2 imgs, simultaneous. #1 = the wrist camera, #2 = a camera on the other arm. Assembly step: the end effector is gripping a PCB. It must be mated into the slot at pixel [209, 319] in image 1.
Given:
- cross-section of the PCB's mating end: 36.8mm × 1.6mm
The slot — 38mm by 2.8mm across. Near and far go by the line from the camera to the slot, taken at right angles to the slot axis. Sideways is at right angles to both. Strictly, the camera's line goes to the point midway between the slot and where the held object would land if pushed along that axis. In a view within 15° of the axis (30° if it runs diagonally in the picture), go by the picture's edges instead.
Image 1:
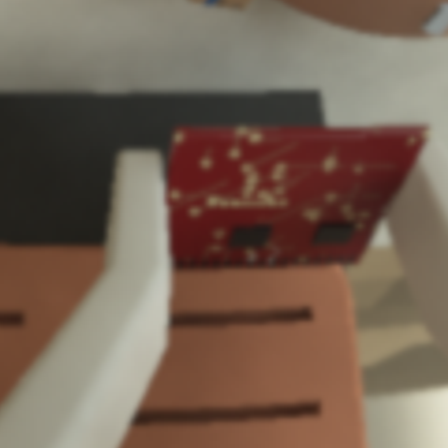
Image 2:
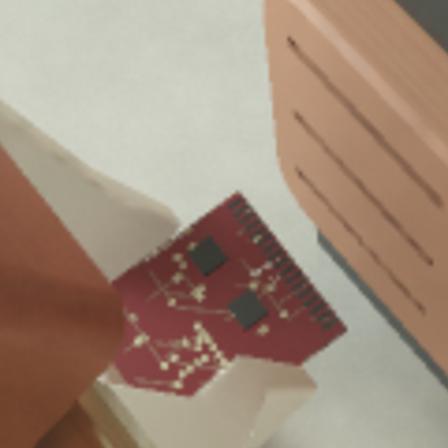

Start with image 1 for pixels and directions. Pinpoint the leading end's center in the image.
[256, 265]
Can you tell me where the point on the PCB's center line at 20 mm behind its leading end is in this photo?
[280, 206]
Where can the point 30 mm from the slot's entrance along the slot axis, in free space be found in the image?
[230, 271]
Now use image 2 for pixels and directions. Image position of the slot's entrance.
[358, 239]
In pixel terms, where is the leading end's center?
[292, 258]
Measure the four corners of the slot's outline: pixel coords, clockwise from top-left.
[297, 166], [424, 308], [422, 314], [297, 174]
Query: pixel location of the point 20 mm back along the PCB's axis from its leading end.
[209, 319]
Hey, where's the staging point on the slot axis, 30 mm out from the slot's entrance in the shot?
[229, 328]
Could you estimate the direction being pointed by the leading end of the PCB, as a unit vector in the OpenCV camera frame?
[0.80, -0.60, 0.07]
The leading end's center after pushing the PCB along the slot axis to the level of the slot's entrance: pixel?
[334, 230]
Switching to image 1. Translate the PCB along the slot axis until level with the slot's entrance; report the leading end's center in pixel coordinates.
[248, 282]
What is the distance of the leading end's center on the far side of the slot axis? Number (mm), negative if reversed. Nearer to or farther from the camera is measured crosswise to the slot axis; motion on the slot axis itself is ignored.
9.6
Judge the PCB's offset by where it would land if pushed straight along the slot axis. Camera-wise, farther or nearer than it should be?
Farther
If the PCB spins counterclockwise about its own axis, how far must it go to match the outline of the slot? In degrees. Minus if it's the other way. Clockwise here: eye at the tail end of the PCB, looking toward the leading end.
0
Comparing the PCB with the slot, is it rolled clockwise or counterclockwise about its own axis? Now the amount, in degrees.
0°
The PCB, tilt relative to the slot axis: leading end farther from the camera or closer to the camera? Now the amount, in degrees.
10° closer
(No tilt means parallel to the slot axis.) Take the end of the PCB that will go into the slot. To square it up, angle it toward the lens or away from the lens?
Away from the lens
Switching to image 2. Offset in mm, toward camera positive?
-9.4 mm
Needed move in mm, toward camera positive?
9.4 mm
